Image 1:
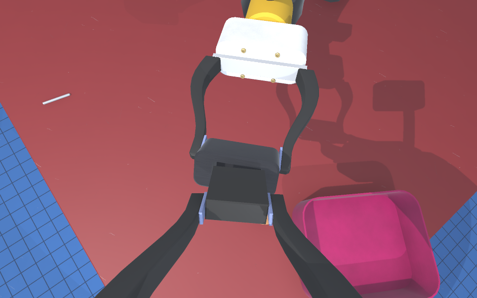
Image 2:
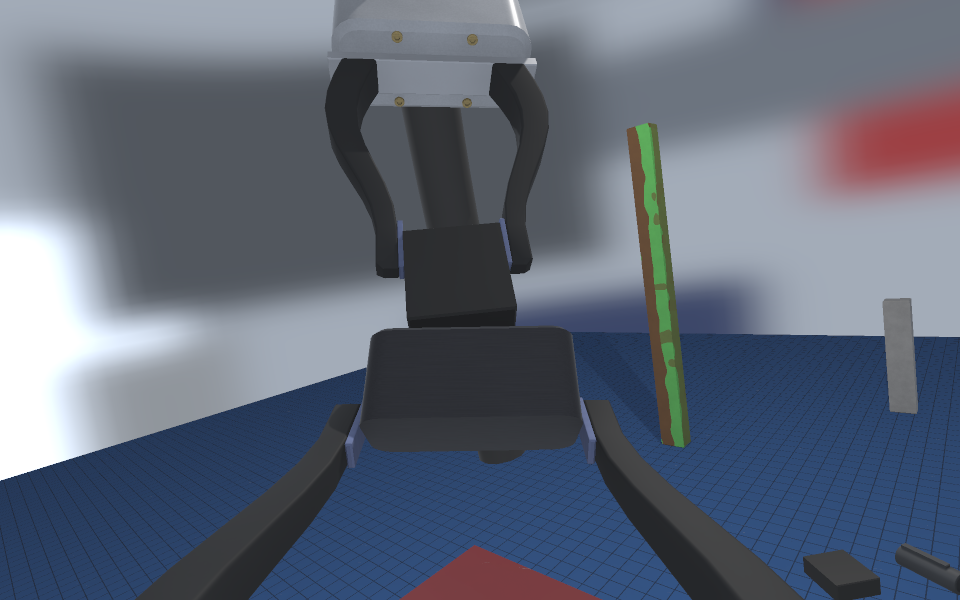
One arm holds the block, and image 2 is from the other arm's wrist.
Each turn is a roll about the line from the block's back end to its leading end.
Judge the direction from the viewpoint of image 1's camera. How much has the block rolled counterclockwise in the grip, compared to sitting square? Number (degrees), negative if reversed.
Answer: -5.3
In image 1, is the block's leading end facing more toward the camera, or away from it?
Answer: away
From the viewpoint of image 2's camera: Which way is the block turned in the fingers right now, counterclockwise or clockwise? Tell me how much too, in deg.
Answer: counterclockwise, 5.3°
